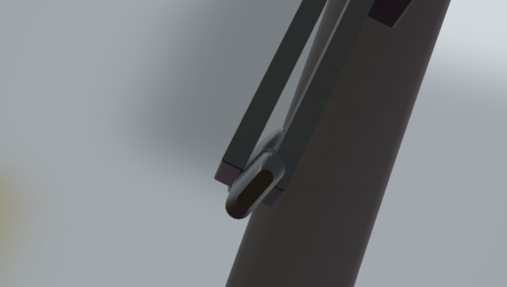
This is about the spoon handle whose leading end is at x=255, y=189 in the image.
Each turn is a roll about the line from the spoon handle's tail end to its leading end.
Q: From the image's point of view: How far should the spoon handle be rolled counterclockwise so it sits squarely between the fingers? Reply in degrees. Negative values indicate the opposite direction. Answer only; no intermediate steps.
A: +15
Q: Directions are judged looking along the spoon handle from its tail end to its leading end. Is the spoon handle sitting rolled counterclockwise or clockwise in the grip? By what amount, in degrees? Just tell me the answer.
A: Counterclockwise, 15°
